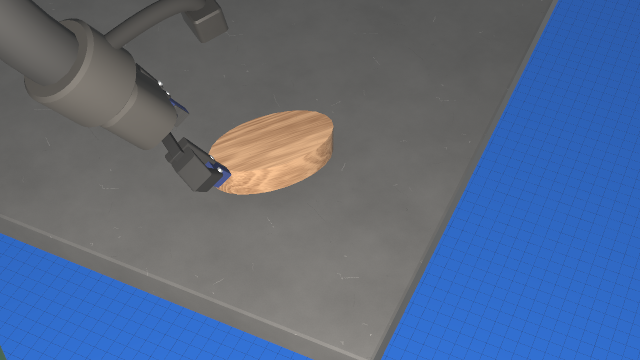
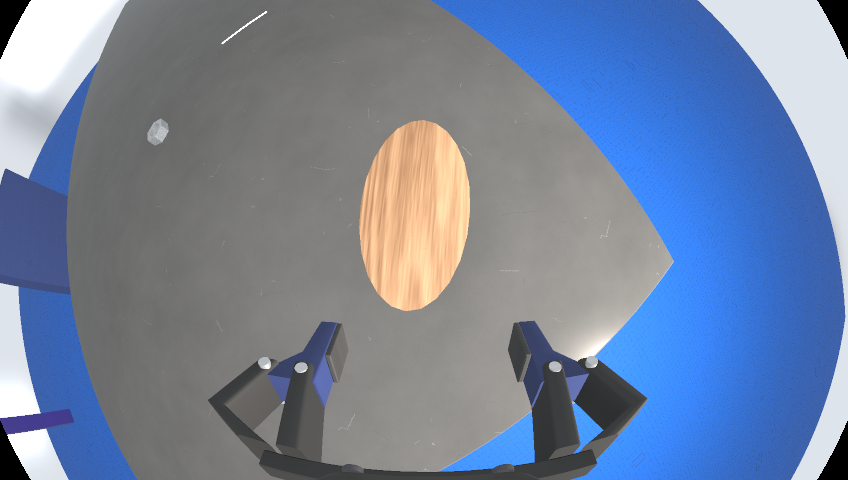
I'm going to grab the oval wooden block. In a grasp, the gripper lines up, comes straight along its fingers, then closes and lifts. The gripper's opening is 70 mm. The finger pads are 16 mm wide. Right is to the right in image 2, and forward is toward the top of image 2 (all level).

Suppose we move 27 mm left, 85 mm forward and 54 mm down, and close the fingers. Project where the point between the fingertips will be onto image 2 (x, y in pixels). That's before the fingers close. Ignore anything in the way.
(386, 191)

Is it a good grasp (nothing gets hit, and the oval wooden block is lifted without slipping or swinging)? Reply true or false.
false

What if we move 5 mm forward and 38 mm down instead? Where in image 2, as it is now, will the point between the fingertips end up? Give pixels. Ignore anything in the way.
(428, 320)

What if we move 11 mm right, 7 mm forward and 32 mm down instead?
(449, 317)
